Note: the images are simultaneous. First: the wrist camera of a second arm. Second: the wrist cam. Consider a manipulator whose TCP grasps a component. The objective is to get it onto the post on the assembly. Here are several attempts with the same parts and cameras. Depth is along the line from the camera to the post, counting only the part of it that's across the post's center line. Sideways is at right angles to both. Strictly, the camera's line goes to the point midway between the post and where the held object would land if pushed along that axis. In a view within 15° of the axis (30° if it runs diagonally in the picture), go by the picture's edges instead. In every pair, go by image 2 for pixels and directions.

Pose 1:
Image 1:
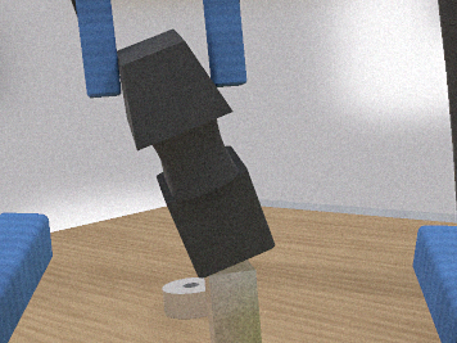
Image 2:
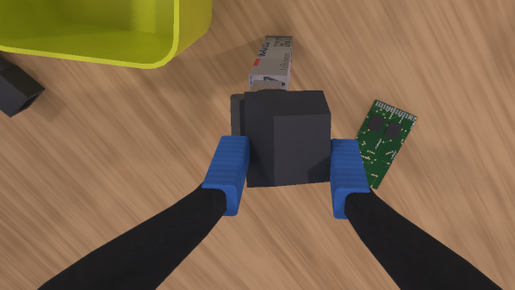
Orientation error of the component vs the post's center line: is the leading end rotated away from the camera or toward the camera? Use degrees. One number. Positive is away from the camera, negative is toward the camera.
18

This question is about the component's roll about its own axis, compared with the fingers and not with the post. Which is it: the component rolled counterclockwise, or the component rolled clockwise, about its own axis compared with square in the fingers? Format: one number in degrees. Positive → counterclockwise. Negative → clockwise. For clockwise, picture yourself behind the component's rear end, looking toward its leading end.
2

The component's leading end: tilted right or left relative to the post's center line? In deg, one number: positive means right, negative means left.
-13

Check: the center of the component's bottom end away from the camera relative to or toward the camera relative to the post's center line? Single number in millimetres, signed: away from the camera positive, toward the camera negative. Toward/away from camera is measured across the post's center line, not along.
1.4

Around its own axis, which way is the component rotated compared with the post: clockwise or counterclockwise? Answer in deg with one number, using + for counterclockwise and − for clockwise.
0
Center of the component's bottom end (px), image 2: (259, 121)
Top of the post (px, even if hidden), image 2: (262, 113)
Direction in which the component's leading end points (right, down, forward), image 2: [-0.30, -0.16, 0.94]
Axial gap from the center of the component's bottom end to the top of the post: 5.4 mm

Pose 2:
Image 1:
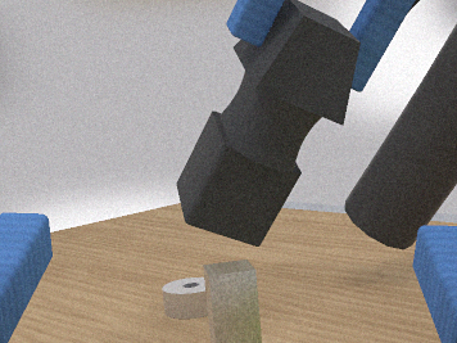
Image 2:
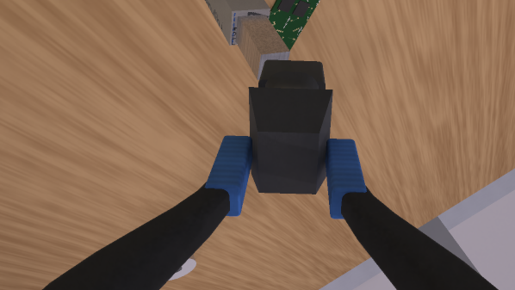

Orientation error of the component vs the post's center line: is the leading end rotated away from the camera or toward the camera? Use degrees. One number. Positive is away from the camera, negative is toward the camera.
33

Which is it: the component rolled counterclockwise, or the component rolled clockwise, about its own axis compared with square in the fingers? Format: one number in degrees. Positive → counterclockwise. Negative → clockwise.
0

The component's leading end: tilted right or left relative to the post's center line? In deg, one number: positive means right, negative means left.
12

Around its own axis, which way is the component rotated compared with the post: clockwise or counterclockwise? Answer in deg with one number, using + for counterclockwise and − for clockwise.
5
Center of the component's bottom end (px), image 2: (293, 88)
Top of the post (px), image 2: (273, 65)
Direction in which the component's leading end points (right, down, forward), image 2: [0.00, -0.44, 0.90]
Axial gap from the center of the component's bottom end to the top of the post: 14.6 mm

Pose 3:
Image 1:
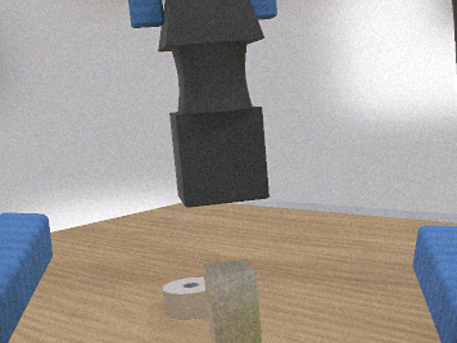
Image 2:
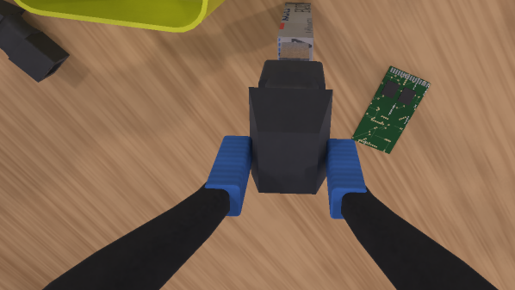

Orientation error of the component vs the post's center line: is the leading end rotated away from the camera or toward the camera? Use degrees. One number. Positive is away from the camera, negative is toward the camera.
0

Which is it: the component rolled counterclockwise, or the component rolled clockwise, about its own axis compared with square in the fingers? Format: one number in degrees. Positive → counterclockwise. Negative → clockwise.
0

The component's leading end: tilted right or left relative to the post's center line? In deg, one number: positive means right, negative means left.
0

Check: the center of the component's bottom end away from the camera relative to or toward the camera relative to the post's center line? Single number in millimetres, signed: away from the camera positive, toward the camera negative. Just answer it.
0.0

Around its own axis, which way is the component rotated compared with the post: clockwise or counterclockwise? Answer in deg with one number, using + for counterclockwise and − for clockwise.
0
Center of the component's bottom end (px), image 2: (293, 88)
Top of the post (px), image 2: (294, 72)
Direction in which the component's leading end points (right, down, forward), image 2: [0.00, -0.44, 0.90]
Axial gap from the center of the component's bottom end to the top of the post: 19.0 mm

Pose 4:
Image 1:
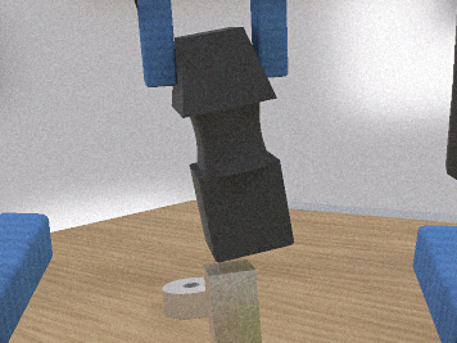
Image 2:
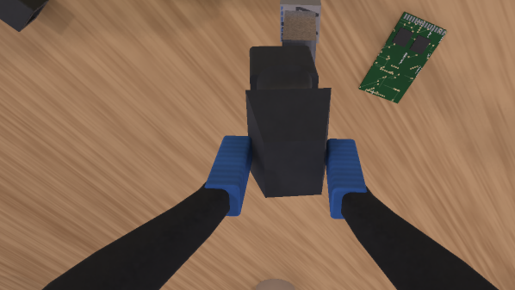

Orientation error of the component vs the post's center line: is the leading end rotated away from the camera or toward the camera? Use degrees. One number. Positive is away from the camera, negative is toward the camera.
5

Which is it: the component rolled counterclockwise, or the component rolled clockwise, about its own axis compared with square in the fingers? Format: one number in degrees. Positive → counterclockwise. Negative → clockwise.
0

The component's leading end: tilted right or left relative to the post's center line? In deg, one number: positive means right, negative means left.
-6

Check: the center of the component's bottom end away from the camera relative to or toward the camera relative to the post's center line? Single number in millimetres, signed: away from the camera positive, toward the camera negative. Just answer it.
5.2

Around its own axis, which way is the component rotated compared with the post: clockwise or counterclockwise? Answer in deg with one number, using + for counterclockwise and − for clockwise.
0
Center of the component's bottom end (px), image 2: (280, 73)
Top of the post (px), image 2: (298, 55)
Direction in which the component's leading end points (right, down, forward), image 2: [-0.11, -0.56, 0.82]
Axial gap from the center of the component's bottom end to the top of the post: 5.0 mm

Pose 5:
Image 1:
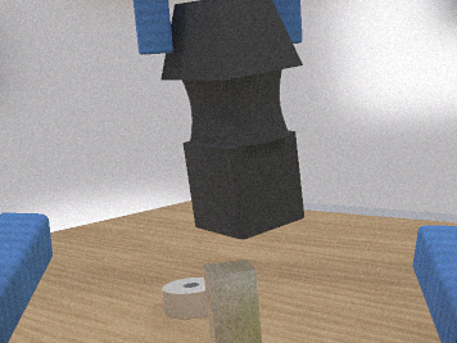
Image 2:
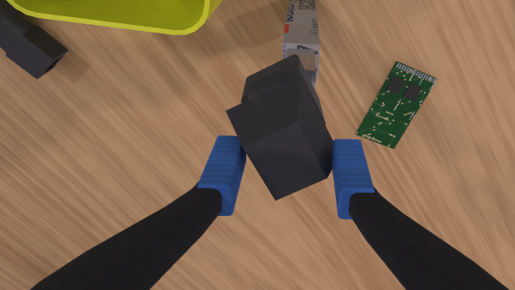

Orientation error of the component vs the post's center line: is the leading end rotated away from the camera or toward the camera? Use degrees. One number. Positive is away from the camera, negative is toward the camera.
5

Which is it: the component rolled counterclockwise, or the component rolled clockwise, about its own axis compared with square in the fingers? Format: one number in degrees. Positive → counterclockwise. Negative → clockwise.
27

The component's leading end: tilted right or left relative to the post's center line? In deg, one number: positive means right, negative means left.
-3

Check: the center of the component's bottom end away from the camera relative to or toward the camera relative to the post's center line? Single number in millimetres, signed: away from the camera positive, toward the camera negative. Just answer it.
-2.1

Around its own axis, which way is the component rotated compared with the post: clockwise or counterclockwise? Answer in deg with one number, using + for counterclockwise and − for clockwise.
27
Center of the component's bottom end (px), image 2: (283, 90)
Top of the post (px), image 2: (300, 84)
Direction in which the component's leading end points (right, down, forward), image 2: [-0.06, -0.42, 0.90]
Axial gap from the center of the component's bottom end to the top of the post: 11.9 mm

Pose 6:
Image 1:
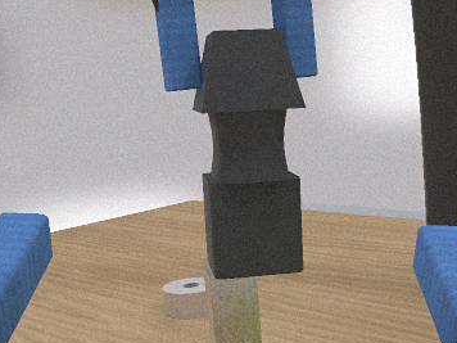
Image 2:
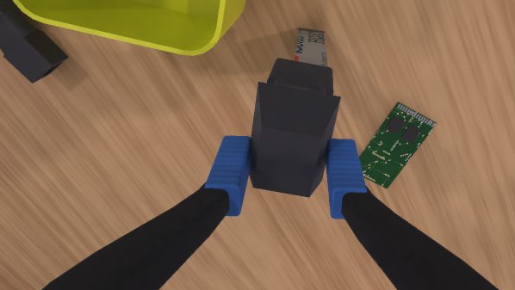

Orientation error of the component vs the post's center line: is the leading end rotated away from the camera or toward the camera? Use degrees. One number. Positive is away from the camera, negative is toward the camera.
0

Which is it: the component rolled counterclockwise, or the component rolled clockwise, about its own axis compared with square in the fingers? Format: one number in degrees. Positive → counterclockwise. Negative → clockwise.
-8

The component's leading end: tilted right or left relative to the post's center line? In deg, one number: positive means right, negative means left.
2

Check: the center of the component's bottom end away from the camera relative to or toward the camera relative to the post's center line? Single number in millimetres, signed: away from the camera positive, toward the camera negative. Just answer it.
-13.1

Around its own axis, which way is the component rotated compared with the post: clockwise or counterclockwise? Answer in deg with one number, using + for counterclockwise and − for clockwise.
-2
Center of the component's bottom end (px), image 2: (299, 89)
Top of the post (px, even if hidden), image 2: (307, 118)
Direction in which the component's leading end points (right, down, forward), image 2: [0.05, -0.43, 0.90]
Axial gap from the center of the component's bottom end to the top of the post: 2.9 mm
